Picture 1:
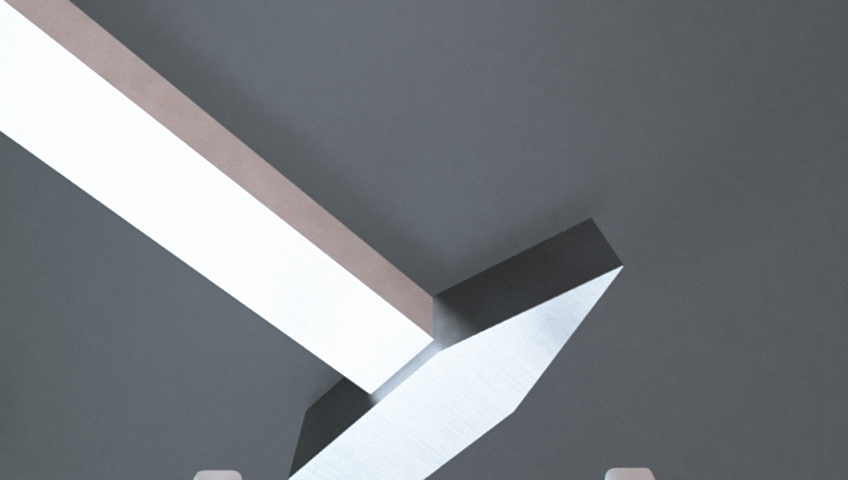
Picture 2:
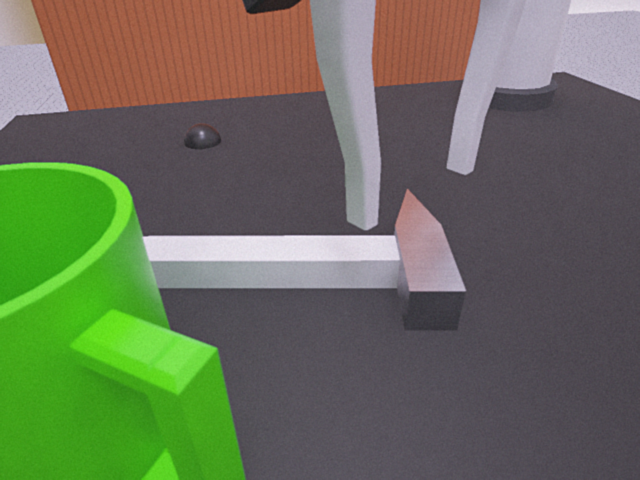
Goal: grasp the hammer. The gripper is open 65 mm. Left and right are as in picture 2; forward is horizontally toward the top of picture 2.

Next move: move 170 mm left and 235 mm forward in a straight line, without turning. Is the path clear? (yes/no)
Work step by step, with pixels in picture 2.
Path of the gripper's tip: (415, 192) to (181, 72)
Height above the table: 49 mm to 49 mm
Nothing is in the way.
Answer: yes
